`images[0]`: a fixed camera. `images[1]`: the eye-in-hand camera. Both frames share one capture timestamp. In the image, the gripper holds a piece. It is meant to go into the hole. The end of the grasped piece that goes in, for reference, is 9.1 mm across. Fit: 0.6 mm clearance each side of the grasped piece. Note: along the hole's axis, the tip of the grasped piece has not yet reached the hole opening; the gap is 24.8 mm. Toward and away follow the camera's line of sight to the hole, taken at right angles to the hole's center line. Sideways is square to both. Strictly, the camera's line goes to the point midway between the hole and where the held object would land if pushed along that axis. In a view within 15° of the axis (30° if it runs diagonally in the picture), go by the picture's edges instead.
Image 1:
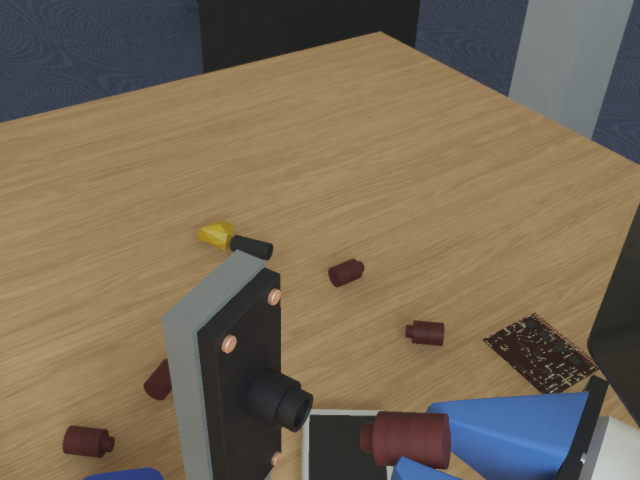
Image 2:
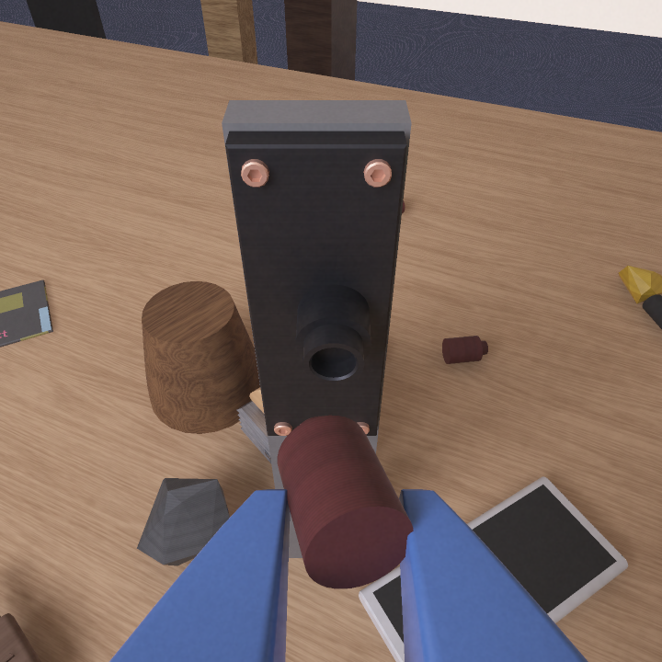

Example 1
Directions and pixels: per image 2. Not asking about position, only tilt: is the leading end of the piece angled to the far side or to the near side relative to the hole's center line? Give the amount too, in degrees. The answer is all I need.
16.5 degrees to the far side

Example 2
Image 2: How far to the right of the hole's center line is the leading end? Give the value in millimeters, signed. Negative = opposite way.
-3.5

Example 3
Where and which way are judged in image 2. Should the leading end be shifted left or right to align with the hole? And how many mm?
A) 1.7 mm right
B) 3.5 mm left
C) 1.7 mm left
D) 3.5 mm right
D

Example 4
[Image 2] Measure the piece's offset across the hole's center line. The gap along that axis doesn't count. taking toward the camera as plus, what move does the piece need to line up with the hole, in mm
-8.1 mm

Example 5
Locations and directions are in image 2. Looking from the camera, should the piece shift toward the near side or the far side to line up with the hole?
Far side

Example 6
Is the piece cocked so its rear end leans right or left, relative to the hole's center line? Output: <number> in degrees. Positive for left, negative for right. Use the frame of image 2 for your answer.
-15.2

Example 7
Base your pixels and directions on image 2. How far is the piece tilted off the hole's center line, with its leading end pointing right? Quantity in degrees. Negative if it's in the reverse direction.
-15.2
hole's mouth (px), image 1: [302, 413]
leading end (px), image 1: [363, 437]
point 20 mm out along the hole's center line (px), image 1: [354, 438]
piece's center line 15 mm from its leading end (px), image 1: [409, 439]
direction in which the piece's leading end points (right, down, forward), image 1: [-0.95, 0.05, 0.32]
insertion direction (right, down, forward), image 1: [-0.87, -0.33, 0.37]
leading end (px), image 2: [316, 435]
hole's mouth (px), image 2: [333, 364]
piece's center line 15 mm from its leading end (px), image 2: [338, 492]
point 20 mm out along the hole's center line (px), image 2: [333, 438]
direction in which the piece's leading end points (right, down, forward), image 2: [-0.27, -0.46, 0.85]
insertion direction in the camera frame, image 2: [0.00, -0.70, 0.71]
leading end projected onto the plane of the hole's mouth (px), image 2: [318, 340]
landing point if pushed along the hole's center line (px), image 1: [297, 404]

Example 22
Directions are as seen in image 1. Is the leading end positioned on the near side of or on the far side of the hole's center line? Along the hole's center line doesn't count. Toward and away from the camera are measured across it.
near side
